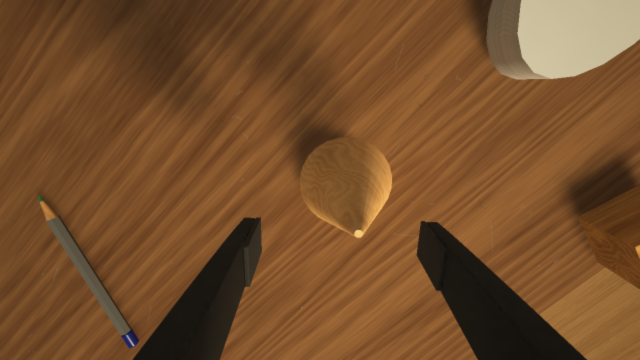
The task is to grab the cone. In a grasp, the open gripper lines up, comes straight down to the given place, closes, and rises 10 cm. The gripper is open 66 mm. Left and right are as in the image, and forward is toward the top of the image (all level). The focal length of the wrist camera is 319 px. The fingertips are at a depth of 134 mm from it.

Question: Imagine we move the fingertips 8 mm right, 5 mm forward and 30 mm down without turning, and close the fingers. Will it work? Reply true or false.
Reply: true
